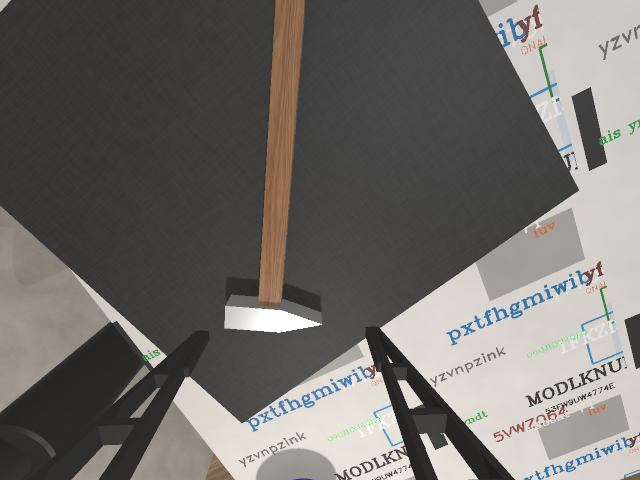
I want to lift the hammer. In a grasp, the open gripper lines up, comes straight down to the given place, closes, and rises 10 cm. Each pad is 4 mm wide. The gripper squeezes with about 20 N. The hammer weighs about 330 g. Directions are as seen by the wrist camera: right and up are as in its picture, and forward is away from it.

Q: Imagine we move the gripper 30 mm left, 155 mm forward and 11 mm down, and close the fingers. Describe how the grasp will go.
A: It's held firmly, and lifts cleanly.
